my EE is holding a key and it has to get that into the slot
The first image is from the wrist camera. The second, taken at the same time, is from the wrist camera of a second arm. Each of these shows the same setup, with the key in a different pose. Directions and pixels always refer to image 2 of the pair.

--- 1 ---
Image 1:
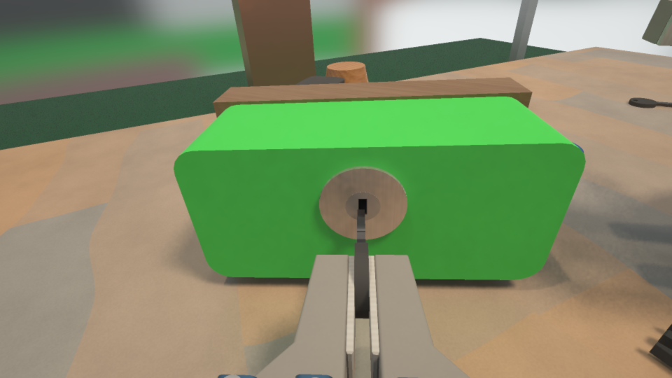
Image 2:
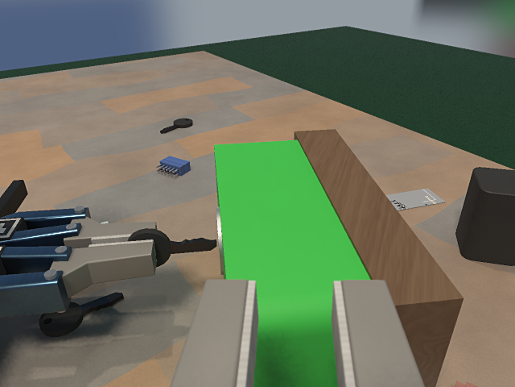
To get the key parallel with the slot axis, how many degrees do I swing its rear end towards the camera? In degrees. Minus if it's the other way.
0
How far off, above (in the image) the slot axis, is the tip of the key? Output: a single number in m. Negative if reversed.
-0.0010
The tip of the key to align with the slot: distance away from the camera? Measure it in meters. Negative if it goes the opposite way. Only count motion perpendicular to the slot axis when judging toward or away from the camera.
-0.0015
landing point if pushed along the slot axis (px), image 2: [218, 242]
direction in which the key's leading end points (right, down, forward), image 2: [0.99, -0.07, 0.11]

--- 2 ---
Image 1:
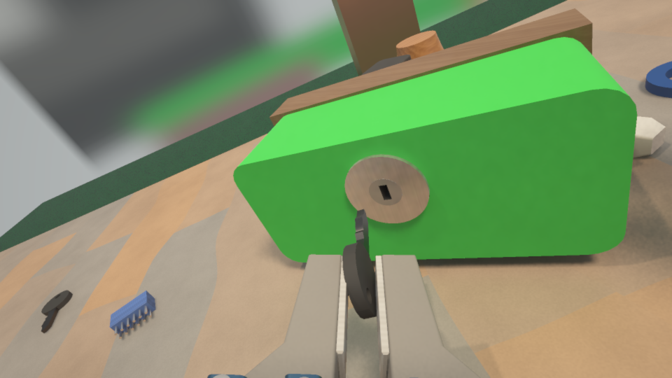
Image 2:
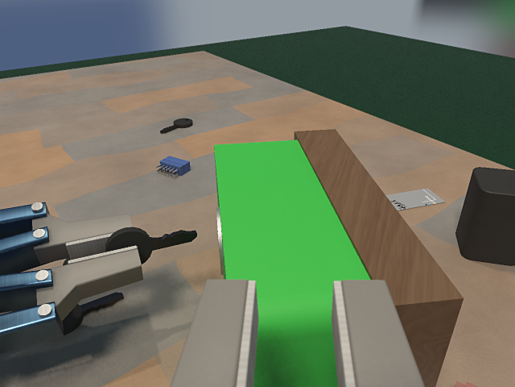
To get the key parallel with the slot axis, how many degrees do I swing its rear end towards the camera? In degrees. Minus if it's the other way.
-13
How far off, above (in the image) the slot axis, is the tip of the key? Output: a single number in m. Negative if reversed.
0.0042
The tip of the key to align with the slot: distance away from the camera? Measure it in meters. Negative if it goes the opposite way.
-0.0054
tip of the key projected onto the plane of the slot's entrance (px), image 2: [217, 231]
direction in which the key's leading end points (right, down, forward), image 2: [0.92, -0.19, 0.34]

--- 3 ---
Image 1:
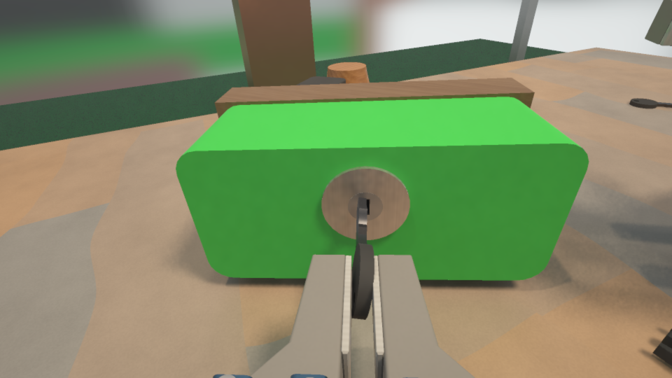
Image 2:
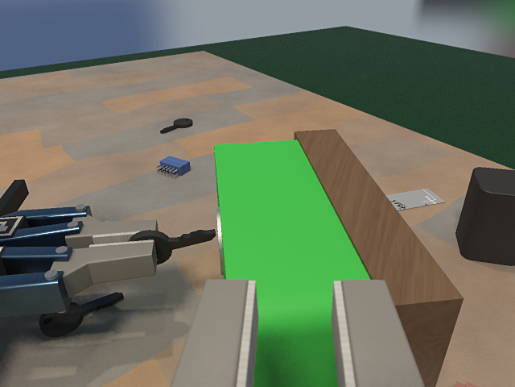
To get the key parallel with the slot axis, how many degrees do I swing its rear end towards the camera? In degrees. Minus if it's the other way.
8
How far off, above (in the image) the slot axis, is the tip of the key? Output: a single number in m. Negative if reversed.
0.0039
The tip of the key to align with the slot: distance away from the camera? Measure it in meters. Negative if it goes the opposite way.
0.0014
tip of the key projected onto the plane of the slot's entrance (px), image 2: [217, 232]
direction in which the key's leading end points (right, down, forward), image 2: [0.97, -0.24, -0.01]

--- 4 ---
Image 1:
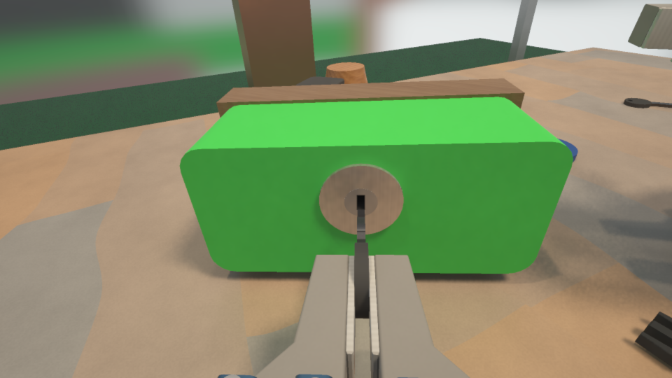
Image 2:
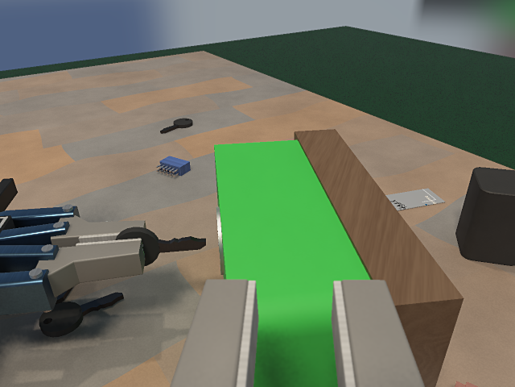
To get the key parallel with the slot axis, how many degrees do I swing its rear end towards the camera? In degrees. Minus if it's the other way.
0
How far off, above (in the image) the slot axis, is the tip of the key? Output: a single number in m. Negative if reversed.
0.0000
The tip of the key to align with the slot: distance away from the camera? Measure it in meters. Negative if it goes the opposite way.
0.0000
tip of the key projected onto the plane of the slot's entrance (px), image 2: [218, 240]
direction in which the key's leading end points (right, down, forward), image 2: [0.99, -0.07, 0.11]

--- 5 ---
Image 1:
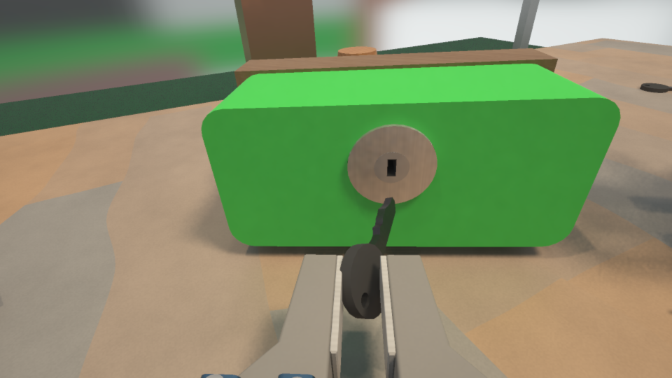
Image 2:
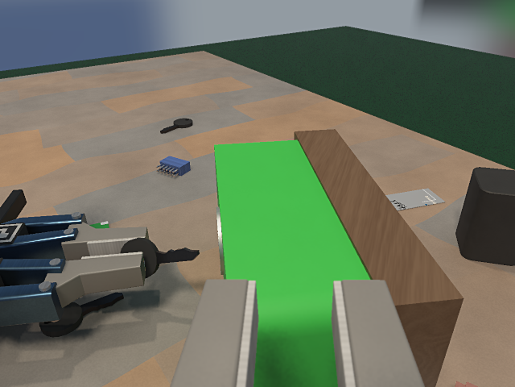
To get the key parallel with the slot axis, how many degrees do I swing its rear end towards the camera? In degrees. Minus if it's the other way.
22
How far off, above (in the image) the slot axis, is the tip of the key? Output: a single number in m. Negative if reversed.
-0.0047
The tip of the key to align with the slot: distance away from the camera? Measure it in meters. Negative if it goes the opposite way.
-0.0049
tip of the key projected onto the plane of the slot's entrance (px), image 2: [219, 250]
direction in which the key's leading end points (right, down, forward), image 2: [0.96, -0.13, -0.26]

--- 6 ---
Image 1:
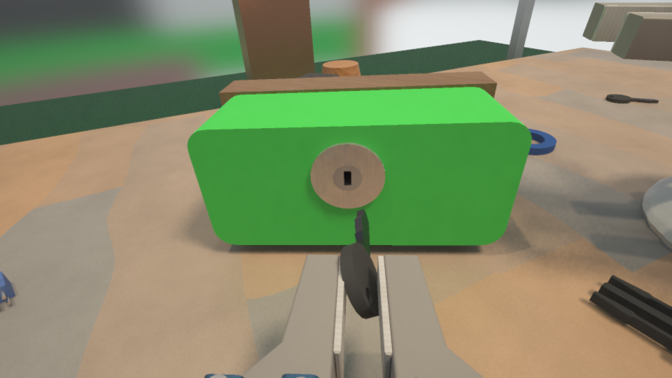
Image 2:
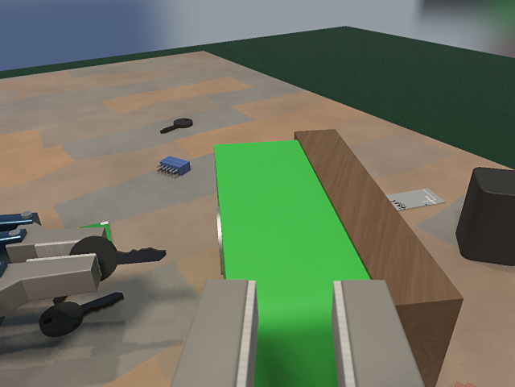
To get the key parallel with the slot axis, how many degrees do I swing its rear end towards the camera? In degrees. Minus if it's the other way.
0
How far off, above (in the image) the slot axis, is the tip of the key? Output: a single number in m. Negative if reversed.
-0.0033
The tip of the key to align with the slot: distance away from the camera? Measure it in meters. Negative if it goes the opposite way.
0.0044
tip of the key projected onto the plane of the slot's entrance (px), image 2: [219, 248]
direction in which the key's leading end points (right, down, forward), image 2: [0.99, -0.07, 0.11]
